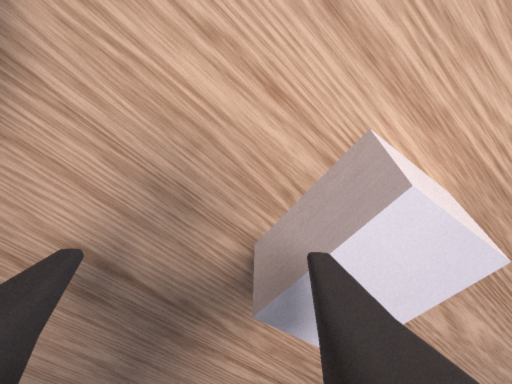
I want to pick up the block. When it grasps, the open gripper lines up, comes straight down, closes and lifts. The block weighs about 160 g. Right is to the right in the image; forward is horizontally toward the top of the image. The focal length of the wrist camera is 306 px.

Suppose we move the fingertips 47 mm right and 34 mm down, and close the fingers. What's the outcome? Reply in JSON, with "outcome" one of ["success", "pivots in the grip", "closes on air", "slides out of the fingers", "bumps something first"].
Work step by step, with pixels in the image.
Open fingertips: [251, 189] and [421, 191]
Their height above the table: 22 mm
Way in: a finger hits the block at [461, 232].
Answer: {"outcome": "bumps something first"}
